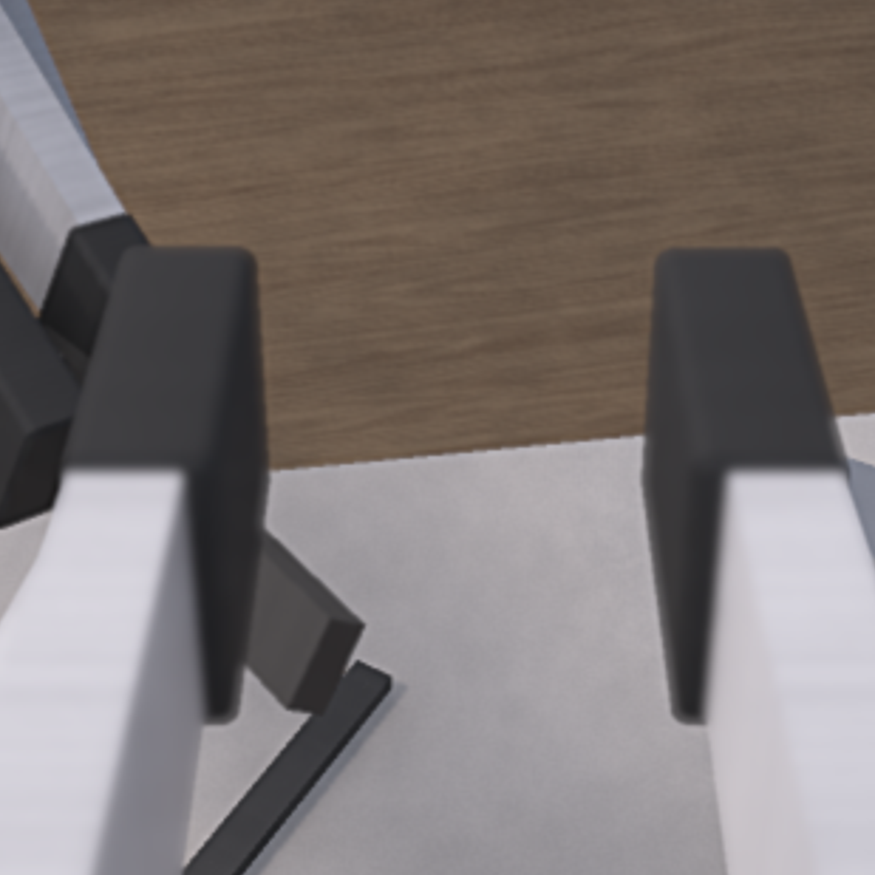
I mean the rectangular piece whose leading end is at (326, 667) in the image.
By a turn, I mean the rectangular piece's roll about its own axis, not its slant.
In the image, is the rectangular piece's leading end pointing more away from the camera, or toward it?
toward
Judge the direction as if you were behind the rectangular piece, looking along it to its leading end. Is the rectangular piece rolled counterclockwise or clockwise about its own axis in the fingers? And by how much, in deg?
counterclockwise, 29°
